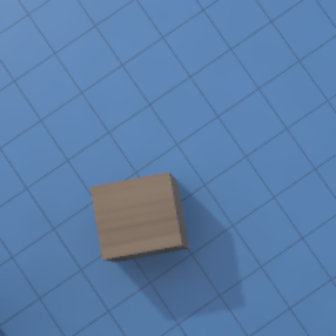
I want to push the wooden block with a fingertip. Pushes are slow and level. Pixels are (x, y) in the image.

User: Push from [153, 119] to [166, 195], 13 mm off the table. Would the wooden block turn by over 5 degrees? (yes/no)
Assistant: yes

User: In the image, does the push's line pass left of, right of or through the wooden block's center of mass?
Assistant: Right of it

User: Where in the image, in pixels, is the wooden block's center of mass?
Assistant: [141, 218]

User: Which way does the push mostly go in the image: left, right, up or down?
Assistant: down
